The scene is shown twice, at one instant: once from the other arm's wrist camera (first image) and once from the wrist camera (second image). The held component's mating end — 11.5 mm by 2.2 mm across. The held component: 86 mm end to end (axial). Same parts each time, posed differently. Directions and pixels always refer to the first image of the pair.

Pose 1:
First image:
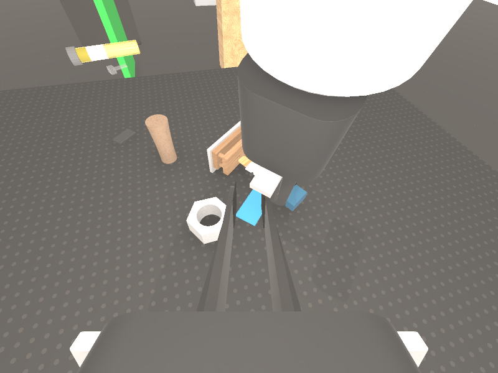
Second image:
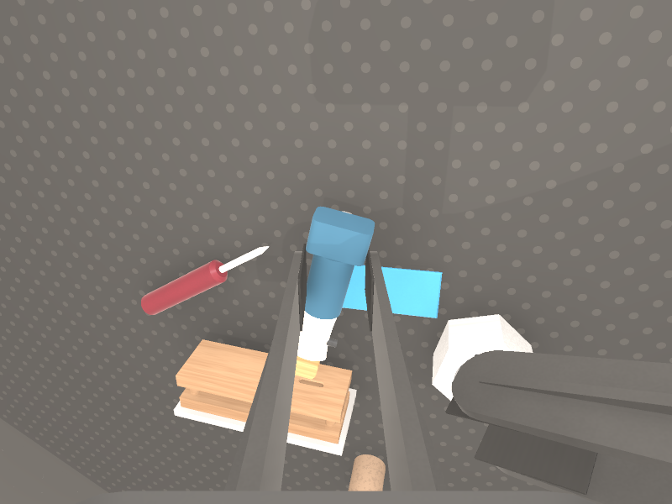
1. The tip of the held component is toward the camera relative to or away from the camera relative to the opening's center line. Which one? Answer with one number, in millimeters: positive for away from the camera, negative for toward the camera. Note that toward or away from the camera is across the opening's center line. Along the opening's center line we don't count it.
2
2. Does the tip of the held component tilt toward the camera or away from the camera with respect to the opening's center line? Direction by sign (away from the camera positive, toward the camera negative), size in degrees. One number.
5
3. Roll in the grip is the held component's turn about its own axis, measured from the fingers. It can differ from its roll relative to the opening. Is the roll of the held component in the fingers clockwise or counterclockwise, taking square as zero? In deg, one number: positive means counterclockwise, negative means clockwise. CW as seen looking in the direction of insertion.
-8
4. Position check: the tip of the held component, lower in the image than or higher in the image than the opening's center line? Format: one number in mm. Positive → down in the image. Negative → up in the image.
-3
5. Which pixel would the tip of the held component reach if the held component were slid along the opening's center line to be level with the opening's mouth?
(238, 157)
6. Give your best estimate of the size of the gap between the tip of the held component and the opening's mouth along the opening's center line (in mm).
4 mm

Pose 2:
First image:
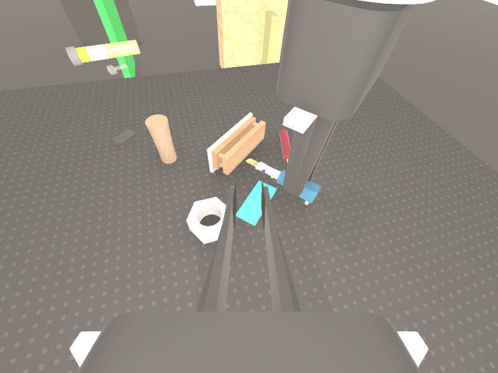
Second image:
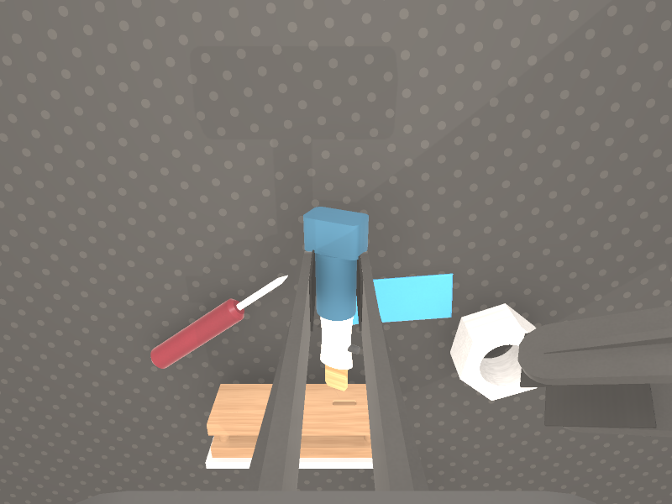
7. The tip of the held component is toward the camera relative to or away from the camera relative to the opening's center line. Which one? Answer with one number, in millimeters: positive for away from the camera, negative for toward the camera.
0
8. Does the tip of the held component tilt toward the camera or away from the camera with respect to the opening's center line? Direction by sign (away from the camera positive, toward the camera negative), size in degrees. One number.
0
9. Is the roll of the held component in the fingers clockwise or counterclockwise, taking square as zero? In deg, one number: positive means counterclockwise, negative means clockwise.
-25
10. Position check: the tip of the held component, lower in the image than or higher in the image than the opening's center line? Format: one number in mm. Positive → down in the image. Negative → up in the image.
-5
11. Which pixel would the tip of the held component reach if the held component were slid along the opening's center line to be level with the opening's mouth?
(238, 154)
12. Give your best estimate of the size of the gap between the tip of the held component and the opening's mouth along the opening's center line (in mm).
13 mm
